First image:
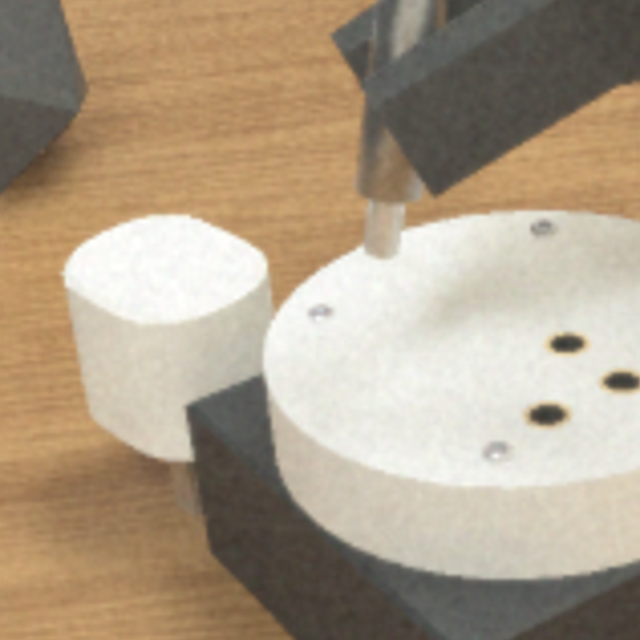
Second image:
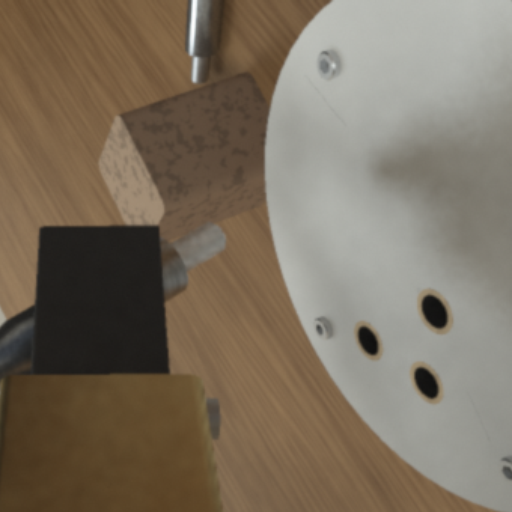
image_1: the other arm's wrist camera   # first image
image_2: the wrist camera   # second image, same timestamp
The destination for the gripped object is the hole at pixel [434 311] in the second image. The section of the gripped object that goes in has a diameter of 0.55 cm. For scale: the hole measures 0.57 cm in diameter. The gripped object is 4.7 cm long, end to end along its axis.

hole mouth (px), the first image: (567, 344)
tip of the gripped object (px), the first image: (380, 255)
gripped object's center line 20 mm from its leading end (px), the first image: (395, 133)
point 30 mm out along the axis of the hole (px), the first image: (561, 176)
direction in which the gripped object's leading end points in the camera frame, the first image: [-0.19, 0.84, 0.50]
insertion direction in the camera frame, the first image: [-0.01, 0.82, 0.57]
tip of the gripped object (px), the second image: (217, 234)
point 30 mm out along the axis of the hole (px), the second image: (269, 382)
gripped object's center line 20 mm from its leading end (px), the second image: (123, 290)
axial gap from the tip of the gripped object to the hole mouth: 21.7 mm
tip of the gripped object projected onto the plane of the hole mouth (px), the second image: (326, 193)
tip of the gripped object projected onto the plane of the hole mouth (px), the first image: (391, 376)
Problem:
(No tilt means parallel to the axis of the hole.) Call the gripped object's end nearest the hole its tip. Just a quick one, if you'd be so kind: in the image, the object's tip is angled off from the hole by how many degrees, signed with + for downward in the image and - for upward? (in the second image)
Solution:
-9.0°
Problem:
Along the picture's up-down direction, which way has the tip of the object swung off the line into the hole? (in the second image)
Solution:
Upward
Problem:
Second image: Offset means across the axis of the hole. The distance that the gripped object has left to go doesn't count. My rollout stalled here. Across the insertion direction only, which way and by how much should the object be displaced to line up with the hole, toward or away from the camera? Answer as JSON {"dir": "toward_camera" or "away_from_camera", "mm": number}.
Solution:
{"dir": "toward_camera", "mm": 14.8}
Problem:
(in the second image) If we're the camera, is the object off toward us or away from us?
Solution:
away from us
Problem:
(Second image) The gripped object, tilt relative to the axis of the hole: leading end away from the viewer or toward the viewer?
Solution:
away
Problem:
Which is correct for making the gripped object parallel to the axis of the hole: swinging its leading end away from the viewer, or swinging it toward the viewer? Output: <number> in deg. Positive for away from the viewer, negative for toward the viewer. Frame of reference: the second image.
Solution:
-6.0
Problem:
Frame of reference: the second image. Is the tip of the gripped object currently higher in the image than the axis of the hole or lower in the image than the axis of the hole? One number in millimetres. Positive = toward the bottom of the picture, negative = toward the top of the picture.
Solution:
-24.5
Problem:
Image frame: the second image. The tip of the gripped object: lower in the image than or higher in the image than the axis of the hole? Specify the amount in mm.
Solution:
24.5 mm higher
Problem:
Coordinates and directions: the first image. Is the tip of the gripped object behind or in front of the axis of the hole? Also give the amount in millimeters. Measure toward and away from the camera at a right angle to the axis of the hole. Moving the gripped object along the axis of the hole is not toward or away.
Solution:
6.1 mm in front
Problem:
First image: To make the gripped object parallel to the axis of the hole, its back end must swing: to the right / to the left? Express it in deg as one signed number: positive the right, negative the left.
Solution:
-10.5
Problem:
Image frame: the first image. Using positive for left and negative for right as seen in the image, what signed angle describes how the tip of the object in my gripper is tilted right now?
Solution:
10.5°
